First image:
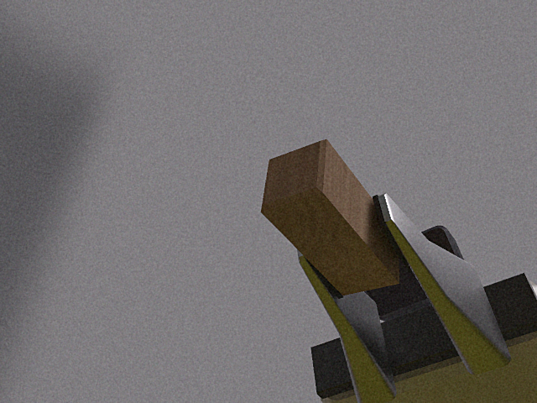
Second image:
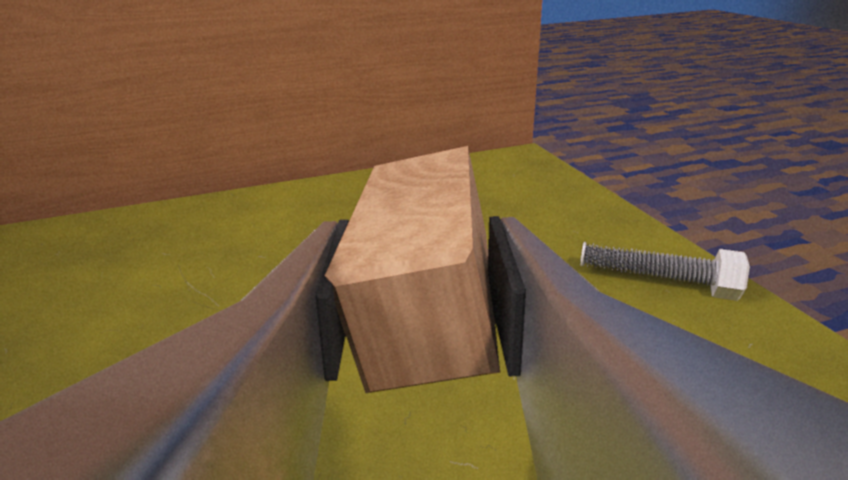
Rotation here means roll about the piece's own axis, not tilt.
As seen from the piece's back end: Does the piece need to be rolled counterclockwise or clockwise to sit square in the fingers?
Clockwise

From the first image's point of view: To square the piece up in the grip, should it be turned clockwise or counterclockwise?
Counterclockwise
